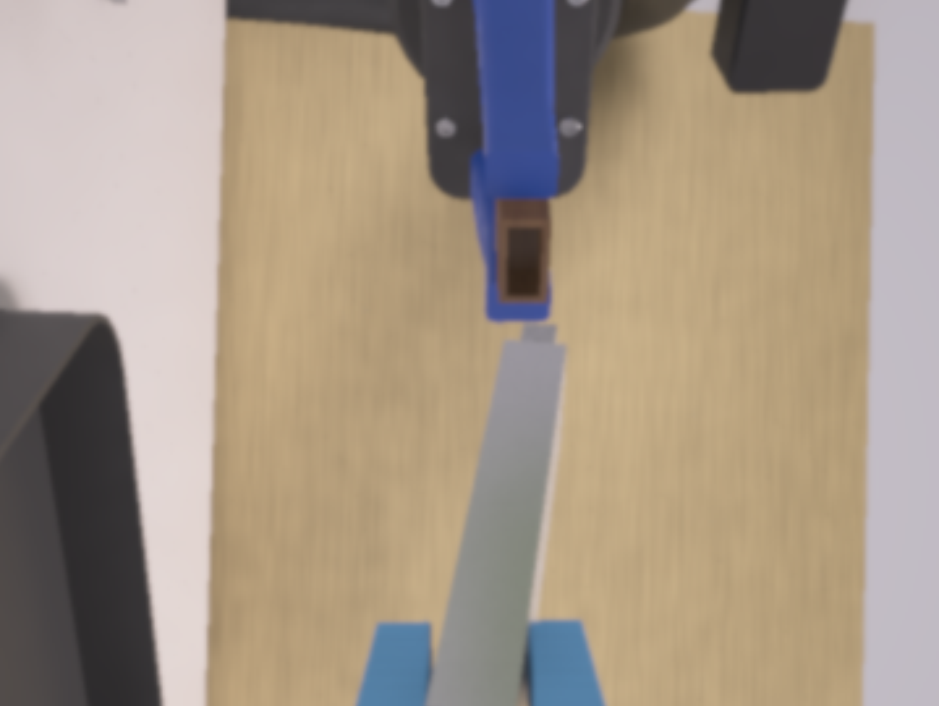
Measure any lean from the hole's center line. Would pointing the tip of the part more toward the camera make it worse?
No
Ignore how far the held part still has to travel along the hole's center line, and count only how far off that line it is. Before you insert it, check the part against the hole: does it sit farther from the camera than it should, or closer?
Farther
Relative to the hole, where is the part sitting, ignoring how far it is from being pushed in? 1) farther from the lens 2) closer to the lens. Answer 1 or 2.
1
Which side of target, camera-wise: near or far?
Far.
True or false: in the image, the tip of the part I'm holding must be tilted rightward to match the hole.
False
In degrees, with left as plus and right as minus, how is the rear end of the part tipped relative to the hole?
+8.3°
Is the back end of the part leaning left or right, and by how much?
Left, 8.3°
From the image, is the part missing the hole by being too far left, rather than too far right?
No
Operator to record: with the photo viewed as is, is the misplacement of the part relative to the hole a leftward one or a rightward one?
Rightward
